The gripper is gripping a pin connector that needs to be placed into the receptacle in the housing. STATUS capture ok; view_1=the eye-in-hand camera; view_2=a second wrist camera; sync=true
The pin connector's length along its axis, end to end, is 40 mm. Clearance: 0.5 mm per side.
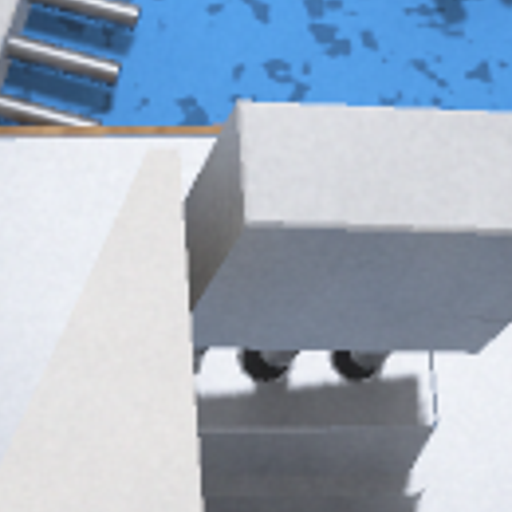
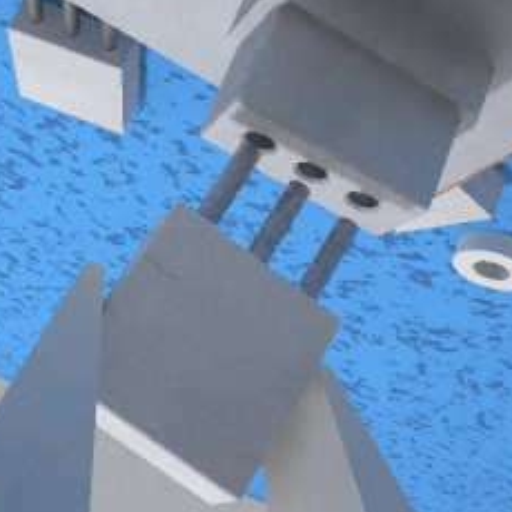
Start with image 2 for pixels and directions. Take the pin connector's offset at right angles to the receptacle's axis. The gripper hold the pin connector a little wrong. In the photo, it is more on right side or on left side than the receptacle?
Left side
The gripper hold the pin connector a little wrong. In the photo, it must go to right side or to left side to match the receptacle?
Right side
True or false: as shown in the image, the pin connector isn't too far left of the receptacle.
False
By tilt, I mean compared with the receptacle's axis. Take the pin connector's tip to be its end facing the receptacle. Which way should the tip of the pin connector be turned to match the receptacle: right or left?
Left
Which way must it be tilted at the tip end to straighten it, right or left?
left
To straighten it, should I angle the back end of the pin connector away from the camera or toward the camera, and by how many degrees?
Away from the camera, 3 degrees
